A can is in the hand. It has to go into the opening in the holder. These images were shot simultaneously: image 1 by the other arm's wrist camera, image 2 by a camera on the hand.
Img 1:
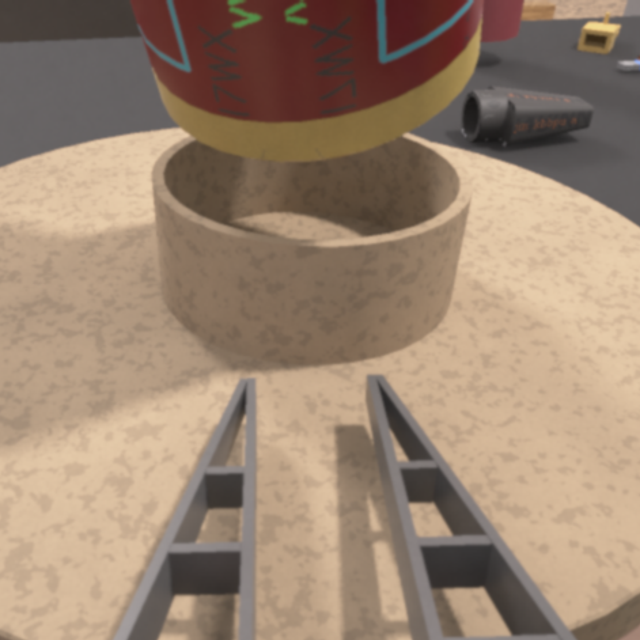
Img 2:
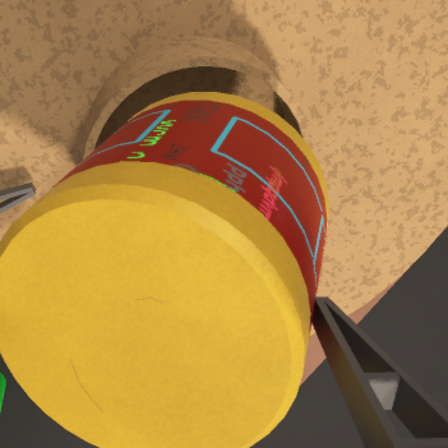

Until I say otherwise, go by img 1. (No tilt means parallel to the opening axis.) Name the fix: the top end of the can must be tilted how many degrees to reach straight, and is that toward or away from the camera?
18 degrees away from the camera

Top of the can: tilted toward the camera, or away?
Toward

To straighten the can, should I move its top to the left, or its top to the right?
Top to the right

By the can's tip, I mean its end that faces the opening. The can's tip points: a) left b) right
b
